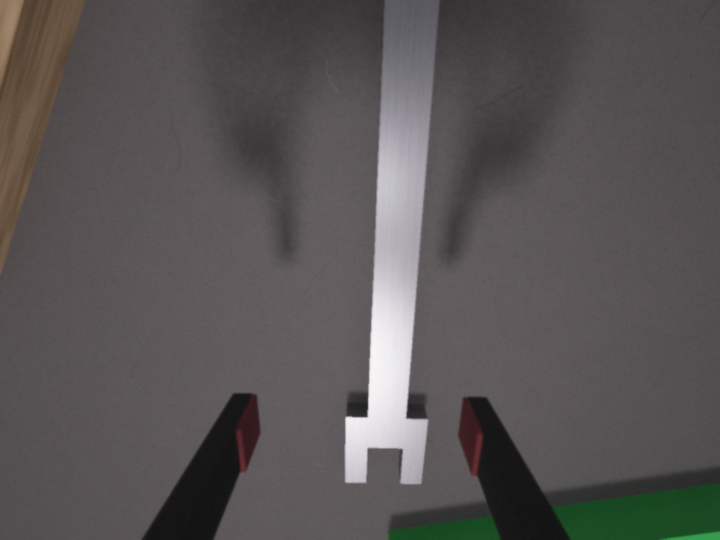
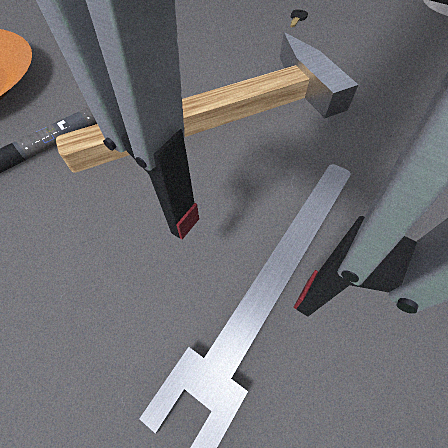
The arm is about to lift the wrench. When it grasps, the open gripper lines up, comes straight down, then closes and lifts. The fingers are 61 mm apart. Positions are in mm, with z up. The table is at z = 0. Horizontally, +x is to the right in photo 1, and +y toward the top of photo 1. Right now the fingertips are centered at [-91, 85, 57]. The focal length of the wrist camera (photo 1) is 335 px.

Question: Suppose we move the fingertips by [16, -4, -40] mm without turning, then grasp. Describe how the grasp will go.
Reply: The fingers miss it, and close on air.

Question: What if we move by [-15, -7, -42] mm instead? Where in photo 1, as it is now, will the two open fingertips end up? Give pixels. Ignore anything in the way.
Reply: [253, 356] and [396, 358]

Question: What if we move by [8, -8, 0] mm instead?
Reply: [286, 435] and [482, 438]
